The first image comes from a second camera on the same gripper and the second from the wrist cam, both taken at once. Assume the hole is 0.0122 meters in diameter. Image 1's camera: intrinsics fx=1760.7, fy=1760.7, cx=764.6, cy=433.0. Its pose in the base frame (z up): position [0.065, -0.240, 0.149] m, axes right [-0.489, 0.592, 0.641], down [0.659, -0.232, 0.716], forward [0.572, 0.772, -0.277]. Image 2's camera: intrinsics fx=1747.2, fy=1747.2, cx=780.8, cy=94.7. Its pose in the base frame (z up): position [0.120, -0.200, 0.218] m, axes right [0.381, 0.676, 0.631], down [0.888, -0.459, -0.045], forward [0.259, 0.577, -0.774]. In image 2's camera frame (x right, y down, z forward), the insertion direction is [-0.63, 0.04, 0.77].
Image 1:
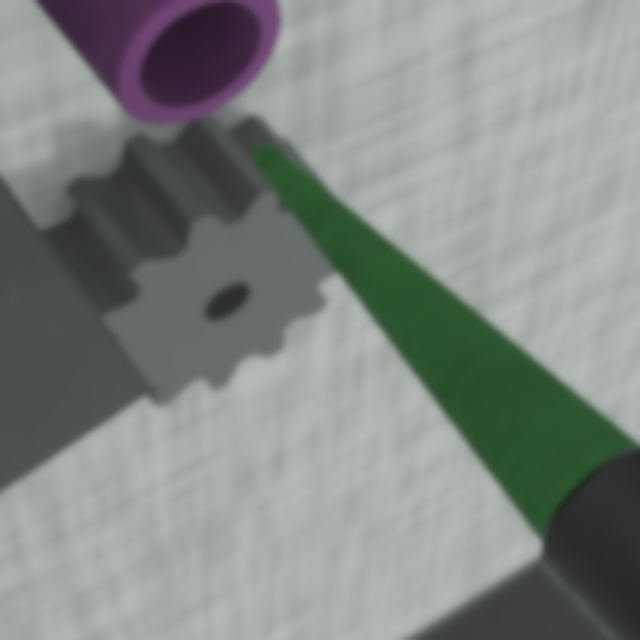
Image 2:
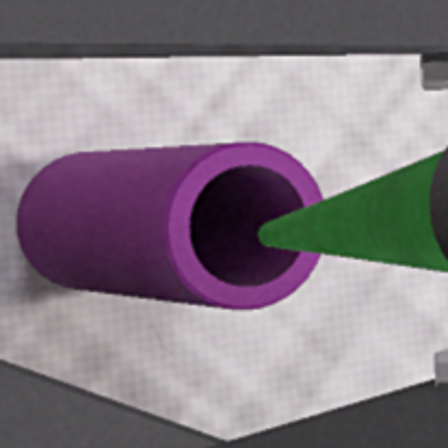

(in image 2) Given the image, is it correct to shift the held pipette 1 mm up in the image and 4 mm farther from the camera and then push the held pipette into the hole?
Not yet. Tilt the held pipette's tail end 4 degrees down in the image, pivoting on its tip. Then make that move, and guide it straight in.
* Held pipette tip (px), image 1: (262, 153)
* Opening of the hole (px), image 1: (201, 55)
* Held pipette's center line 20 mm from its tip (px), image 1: (409, 305)
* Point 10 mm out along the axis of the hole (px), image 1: (265, 130)
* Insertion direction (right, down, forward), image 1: [-0.64, -0.72, 0.28]
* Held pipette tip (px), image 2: (270, 234)
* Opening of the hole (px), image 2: (249, 225)
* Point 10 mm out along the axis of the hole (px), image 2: (290, 227)
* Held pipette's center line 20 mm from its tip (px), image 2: (365, 222)
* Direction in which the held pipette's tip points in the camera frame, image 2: [-0.62, 0.11, 0.77]
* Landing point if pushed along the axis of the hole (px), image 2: (213, 232)
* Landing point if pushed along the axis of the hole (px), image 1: (172, 46)
